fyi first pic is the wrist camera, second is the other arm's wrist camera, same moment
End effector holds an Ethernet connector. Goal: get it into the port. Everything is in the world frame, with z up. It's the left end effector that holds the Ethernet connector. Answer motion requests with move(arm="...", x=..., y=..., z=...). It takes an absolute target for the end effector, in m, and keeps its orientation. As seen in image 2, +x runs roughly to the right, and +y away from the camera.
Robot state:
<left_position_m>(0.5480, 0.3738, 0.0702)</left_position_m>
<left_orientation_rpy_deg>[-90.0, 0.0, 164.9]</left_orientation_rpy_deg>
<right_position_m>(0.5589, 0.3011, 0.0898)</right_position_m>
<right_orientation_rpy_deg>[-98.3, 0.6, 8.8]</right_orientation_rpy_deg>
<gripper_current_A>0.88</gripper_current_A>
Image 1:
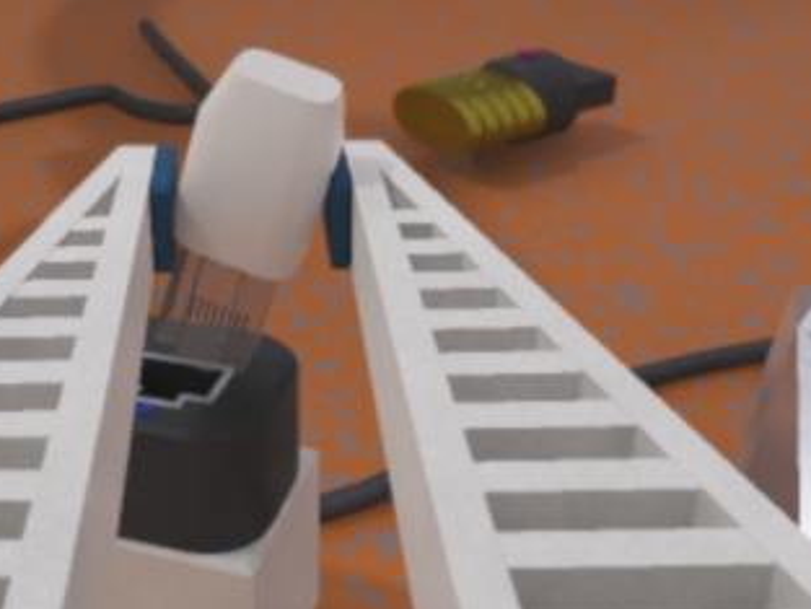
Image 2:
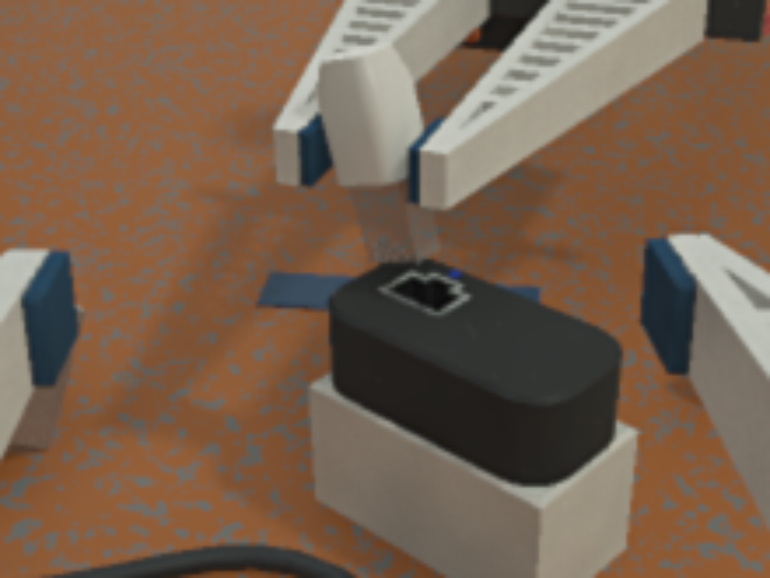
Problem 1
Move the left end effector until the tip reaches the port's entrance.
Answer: move(arm="left", x=0.5518, y=0.3711, z=0.0646)
